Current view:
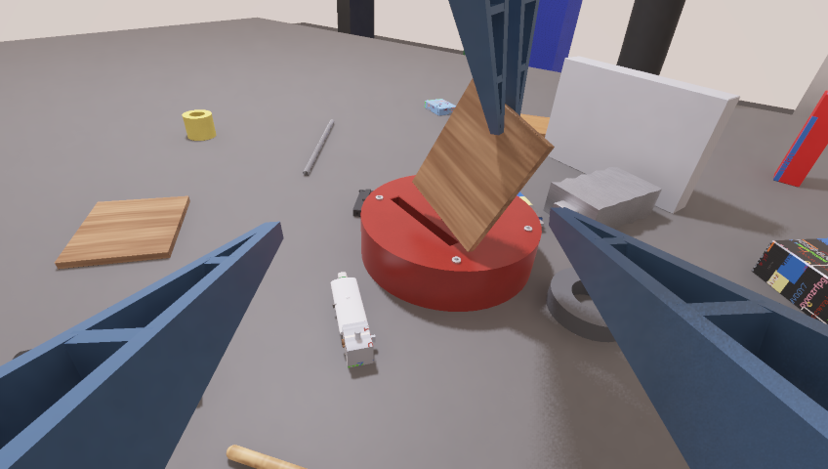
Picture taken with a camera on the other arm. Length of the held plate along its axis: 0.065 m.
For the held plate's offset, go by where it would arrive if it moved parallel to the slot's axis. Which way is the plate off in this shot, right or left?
It's off to the right.
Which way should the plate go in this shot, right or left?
It should go left.
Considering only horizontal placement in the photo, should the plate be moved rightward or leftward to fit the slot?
It should be moved leftward.
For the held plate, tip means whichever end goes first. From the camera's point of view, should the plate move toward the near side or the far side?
Toward the far side.
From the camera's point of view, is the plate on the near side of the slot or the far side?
The near side.
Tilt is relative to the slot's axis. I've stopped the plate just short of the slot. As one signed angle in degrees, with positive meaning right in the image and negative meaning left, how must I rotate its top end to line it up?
-24°
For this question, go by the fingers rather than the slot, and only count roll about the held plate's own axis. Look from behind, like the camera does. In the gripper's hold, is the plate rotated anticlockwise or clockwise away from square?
It's rotated clockwise by 16 degrees.
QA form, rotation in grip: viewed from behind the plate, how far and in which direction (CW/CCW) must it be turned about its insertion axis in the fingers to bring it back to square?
16° CCW
